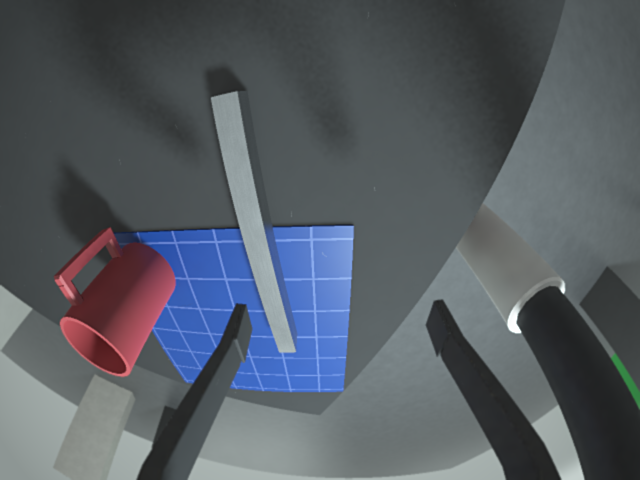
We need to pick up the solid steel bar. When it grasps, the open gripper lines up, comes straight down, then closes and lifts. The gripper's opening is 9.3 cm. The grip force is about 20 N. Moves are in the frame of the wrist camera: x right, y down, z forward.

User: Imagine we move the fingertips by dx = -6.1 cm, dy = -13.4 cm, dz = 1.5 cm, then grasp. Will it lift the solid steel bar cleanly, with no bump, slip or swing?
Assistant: No.

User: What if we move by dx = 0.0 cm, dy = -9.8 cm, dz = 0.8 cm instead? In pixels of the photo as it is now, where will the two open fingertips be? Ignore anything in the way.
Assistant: [255, 132] and [421, 133]

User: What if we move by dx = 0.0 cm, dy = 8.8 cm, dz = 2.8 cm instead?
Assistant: [268, 420] and [400, 417]

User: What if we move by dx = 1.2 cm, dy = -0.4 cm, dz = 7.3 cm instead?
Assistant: [288, 285] and [408, 283]

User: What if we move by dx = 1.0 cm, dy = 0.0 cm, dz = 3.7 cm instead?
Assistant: [279, 301] and [422, 298]

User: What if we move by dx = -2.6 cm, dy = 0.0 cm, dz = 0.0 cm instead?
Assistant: [204, 313] and [382, 315]

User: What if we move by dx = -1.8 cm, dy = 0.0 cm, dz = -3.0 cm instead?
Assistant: [193, 332] and [416, 333]

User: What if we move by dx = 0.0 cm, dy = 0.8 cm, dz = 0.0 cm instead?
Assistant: [250, 330] and [428, 326]

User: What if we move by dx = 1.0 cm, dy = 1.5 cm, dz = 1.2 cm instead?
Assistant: [273, 336] and [434, 330]
